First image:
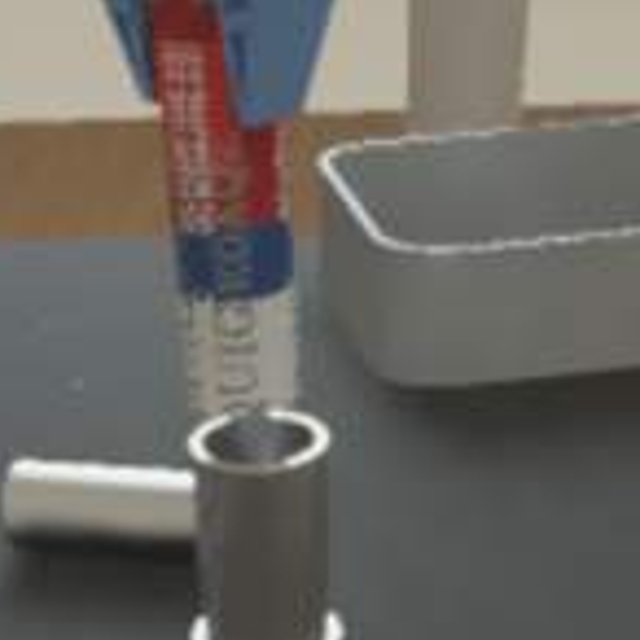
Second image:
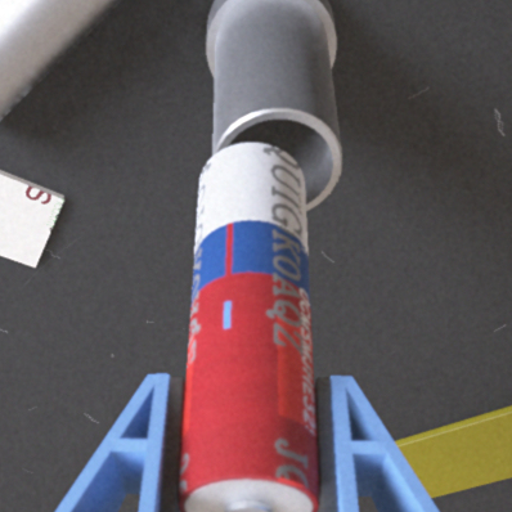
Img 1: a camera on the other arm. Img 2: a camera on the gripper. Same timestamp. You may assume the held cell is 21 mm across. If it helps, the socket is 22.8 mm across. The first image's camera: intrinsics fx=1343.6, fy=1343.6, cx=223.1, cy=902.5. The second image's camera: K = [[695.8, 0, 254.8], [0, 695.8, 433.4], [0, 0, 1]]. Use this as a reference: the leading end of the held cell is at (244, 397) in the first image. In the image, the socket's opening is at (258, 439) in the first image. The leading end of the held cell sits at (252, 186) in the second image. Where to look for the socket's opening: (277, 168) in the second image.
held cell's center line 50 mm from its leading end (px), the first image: (223, 97)
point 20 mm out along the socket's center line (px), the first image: (254, 331)
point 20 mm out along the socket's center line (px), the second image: (281, 238)
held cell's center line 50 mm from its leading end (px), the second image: (250, 396)
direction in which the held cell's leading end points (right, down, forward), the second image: [0.00, -0.86, 0.50]
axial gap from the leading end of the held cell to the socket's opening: 6.3 mm
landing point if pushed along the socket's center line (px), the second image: (251, 166)
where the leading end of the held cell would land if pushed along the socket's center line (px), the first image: (245, 429)
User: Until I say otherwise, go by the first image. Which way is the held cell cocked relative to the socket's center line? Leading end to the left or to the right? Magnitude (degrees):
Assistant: right, 1 degree
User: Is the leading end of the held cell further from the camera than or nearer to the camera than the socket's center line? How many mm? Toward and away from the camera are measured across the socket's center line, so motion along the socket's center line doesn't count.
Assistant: further, 4.8 mm
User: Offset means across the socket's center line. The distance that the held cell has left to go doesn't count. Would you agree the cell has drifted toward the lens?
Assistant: No
